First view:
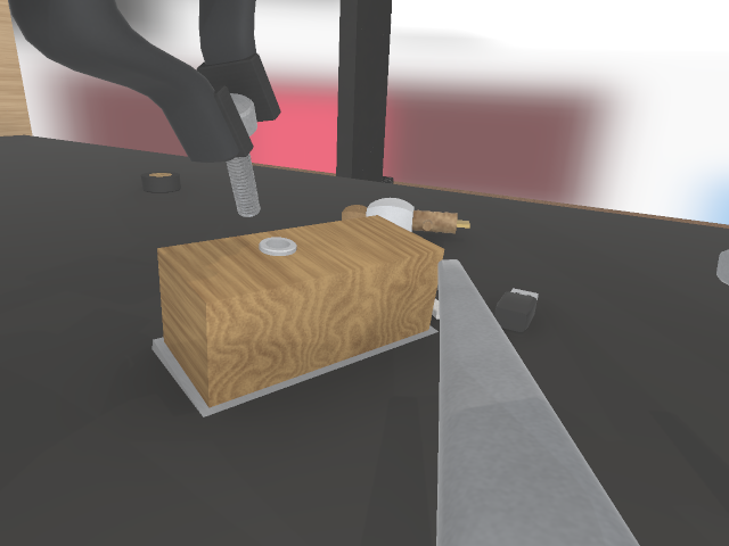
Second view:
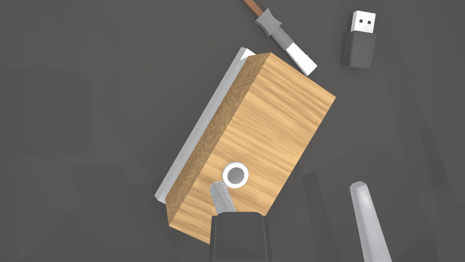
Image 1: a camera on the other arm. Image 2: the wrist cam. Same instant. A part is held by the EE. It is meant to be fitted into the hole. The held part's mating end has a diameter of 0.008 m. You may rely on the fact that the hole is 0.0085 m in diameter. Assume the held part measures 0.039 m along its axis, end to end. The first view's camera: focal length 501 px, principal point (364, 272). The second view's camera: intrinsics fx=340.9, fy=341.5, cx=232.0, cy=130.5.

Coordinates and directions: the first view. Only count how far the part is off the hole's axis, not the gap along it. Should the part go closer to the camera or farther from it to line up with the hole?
Closer
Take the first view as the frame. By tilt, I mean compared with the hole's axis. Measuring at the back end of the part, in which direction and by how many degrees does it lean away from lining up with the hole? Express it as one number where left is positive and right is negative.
+9°
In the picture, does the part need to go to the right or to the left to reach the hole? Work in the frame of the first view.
It needs to go to the right.
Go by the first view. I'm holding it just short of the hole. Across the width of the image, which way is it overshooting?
To the left.
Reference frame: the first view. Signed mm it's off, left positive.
10.2 mm
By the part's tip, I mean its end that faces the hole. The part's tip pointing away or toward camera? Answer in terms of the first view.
away
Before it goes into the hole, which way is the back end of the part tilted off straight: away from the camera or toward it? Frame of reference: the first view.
The back end is tilted 21° toward the camera.
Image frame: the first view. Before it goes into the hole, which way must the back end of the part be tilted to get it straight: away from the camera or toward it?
The back end must be tilted 21° away from the camera.
